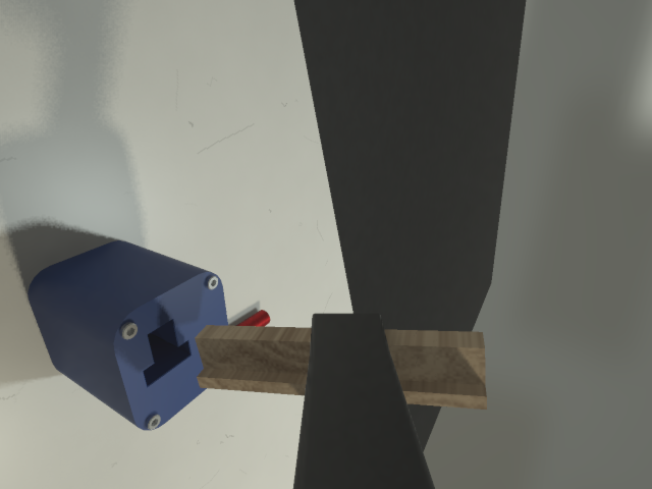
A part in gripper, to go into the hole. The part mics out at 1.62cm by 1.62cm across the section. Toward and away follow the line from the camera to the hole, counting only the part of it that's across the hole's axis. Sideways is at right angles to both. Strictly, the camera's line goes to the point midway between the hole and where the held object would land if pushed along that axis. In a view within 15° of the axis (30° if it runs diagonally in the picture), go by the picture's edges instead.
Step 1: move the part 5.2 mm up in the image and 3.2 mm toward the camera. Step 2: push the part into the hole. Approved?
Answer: No. That move goes the wrong way. Tilt the part's rear end 19.4 deg down in the image and 3.9 deg toward the camera, pivoting on its leading end. Move the part 5.2 mm down in the image and 3.2 mm toward the camera. Then guide it straight in.
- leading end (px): [206, 351]
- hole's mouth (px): [165, 349]
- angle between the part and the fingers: 75.4 deg
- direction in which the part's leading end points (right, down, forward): [-0.96, 0.04, 0.29]

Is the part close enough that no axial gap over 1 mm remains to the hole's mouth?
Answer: no
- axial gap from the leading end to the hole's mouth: 13.5 mm
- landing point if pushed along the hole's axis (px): [179, 338]
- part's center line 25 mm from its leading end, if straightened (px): [263, 380]
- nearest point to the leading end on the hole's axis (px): [192, 363]
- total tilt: 19.8 deg
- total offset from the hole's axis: 6.1 mm
